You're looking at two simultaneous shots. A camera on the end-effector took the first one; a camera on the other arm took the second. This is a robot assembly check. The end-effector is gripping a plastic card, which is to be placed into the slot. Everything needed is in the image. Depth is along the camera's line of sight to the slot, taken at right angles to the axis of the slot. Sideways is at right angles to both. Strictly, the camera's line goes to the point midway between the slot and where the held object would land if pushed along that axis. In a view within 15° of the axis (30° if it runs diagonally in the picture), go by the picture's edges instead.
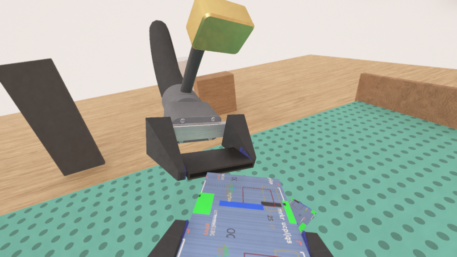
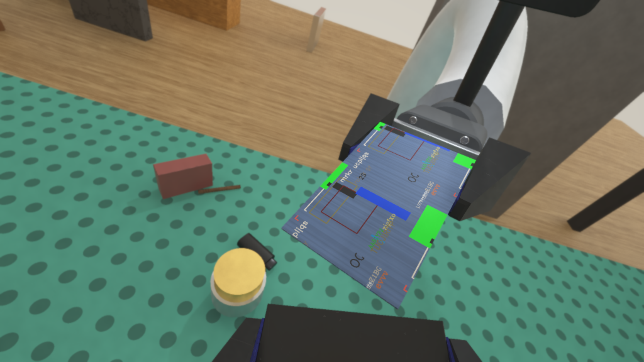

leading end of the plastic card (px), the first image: x=242, y=176
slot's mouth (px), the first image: x=223, y=169
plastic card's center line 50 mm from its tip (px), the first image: x=244, y=223
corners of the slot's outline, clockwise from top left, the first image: x=189, y=174, x=252, y=162, x=252, y=166, x=189, y=178
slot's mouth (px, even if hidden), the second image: x=352, y=314
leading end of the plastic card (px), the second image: x=333, y=264
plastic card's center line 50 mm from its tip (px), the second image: x=393, y=182
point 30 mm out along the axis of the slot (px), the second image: x=354, y=236
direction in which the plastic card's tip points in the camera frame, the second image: [-0.60, 0.63, -0.49]
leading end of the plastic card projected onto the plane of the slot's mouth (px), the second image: x=330, y=310
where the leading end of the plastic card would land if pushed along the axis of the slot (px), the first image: x=232, y=166

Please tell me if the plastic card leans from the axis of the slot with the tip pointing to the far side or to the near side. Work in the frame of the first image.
far side

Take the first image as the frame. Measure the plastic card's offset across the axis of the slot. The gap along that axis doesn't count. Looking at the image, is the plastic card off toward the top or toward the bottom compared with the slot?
It's off toward the top of the image.

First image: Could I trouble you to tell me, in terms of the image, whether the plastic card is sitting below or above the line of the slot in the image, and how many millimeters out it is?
Above, 6.7 mm

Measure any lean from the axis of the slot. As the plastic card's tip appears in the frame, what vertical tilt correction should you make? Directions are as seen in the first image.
Tip tilted down

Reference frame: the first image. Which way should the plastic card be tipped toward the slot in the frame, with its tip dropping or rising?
dropping

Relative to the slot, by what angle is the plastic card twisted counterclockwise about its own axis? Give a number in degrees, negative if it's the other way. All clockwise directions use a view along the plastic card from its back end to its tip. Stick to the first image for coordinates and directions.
-1

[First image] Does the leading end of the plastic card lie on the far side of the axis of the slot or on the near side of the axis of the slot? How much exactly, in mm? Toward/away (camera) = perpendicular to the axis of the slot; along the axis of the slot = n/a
far side, 4.3 mm
